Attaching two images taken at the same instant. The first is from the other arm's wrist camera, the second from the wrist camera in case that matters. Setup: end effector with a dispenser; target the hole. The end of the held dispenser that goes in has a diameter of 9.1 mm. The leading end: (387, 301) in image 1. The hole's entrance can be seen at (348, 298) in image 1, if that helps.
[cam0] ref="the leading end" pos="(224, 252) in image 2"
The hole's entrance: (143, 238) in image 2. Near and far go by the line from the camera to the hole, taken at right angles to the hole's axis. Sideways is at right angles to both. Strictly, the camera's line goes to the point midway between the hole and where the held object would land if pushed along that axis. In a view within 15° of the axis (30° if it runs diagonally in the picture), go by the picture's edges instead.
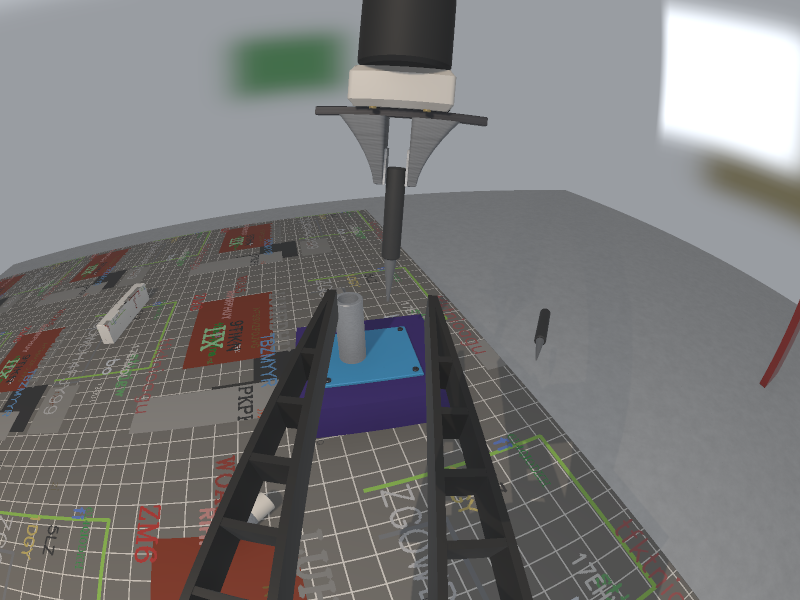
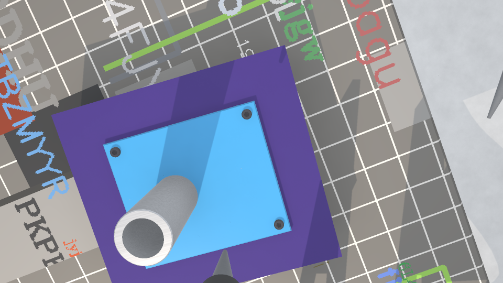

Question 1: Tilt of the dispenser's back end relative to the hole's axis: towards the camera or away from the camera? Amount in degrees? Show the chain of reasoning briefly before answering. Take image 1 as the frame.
If it were straight, the dispenser would be seen about 61° from end-on
It's seen about 65° from end-on
Its back end leans 65 - 61 = 4° away from the camera, so its leading end points towards the camera
Answer: Away, 4°
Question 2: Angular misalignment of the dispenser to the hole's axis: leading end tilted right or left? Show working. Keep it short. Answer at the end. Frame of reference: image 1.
Leading end at (387, 301)
50 mm back along its center line: (391, 237)
If it were straight, that would be at (386, 238)
The difference has a component of 5.7 px right
At about 1.43 px/mm, that's 5.7 / 1.43 = 4.0 mm
Its back end leans asin(4.0 / 50) = 5° that way, so its leading end points left
Answer: Left
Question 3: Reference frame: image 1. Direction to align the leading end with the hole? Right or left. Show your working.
Leading end at (387, 301), hole at (348, 298)
Gap along the axis ≈ 1.4 mm
Pushed straight in, it lands at (387, 302)
Its miss has a component of 39.5 px right
Scale that way ≈ 1.3 px/mm
Offset = 39.5 / 1.3 = 30.4 mm
Answer: Left
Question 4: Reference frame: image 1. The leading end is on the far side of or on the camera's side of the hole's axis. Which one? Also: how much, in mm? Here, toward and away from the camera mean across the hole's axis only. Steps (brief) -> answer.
Image 1: leading end at (387, 301), hole at (348, 298)
Image 2: leading end at (224, 252), hole at (143, 238)
Let g be the gap along the axis, d the offset away from image 1's camera, and s the offset to the right in image 1
s ≈ 30.3 mm
In image 1 it looks -4.3 mm out along the axis: 0.88 g + 0.48 d - 0.03 s = -4.3
In image 2 it looks -13.5 mm out along the axis: 0.47 g - 0.59 d - 0.66 s = -13.5
Solving: g = 1.5 mm, d = -9.8 mm
Answer: Camera's side, 9.8 mm
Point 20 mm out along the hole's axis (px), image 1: (346, 275)
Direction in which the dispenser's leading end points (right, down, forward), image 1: [-0.07, 0.90, 0.42]
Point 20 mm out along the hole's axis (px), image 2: (124, 262)
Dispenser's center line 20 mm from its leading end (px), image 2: (222, 274)
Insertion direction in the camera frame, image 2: [0.03, -0.15, 0.99]
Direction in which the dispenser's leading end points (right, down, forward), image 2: [-0.04, -0.07, 1.00]
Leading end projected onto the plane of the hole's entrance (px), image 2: (225, 250)
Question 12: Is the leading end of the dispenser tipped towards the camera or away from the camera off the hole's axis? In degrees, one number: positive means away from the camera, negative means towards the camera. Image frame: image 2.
+6
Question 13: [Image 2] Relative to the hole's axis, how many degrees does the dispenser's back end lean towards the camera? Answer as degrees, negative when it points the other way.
+6
